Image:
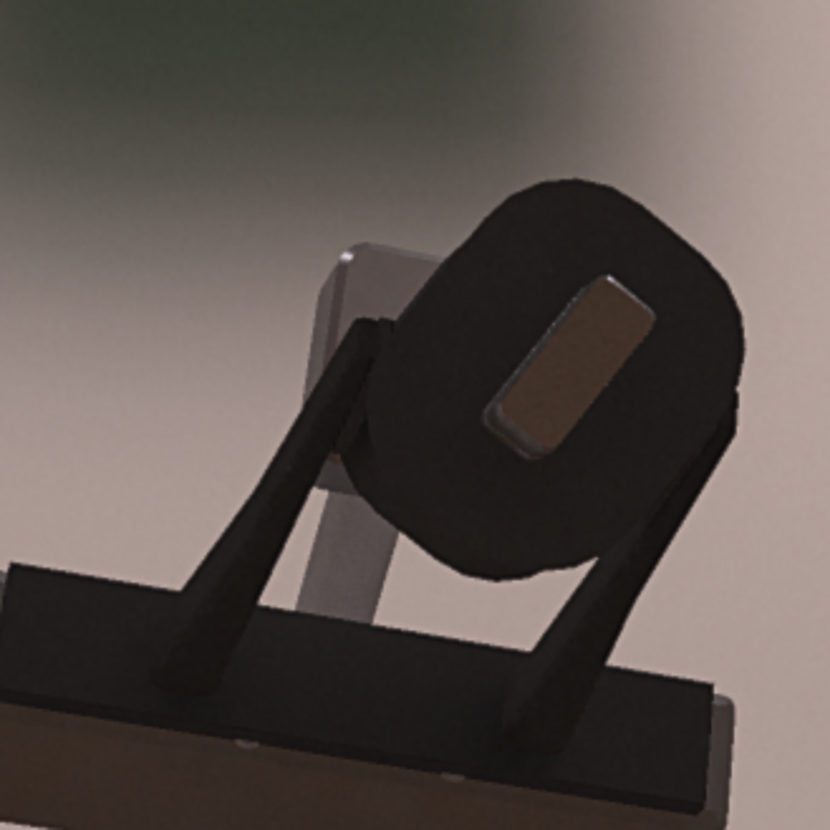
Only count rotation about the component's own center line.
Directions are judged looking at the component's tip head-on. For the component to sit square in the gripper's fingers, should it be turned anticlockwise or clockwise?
Anticlockwise
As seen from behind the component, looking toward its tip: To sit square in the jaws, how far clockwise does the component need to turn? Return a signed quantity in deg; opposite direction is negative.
29
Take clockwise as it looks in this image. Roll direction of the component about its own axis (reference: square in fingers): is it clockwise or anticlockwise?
Clockwise
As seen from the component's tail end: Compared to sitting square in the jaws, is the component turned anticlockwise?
Yes
